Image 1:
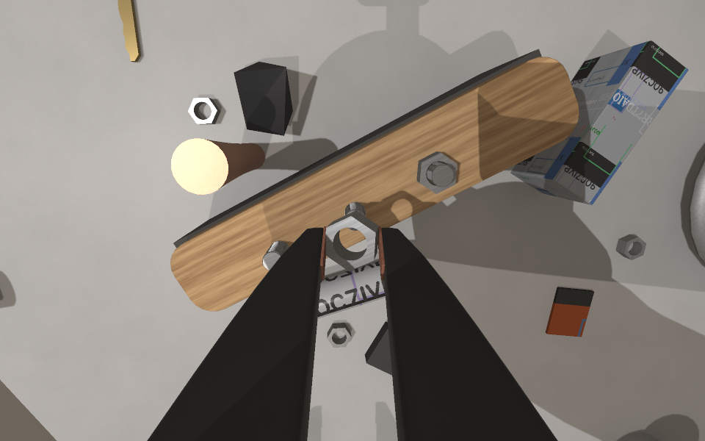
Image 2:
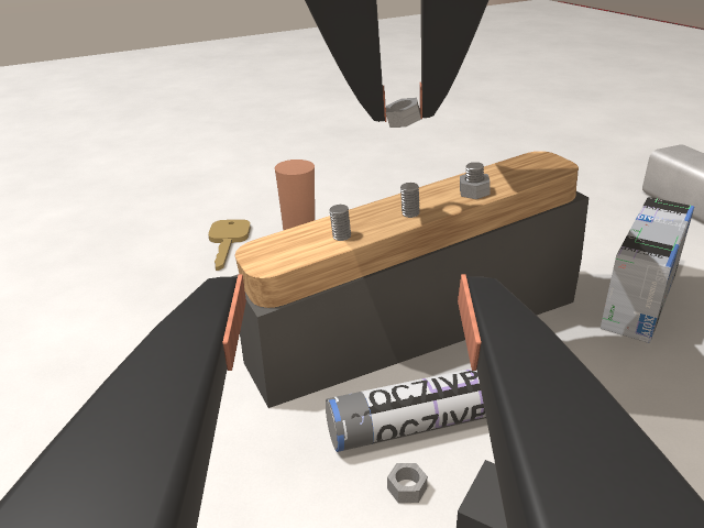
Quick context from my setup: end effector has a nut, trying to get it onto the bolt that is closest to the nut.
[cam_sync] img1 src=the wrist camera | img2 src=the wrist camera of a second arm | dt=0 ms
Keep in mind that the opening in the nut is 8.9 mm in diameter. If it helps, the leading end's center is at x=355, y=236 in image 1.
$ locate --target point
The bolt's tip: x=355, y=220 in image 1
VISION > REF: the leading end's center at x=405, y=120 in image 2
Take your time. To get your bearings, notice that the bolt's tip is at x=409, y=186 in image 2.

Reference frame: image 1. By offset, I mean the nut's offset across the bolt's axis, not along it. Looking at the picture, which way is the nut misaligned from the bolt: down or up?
Up

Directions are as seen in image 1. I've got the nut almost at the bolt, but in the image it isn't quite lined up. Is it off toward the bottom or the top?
top

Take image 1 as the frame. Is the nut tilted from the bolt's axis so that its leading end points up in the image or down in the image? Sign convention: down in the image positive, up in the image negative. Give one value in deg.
0

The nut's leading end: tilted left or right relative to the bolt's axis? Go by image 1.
Right

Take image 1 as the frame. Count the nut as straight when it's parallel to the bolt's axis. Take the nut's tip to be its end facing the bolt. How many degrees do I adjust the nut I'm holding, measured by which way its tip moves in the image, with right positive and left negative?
-11°
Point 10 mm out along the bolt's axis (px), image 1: x=355, y=227
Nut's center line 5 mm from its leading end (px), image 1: x=351, y=242
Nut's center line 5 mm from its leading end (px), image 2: x=402, y=109
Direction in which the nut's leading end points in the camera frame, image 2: [0.29, 0.81, 0.52]
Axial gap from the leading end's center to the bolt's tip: 28.2 mm
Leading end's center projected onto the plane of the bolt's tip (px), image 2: x=408, y=183
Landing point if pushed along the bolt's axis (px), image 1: x=354, y=212
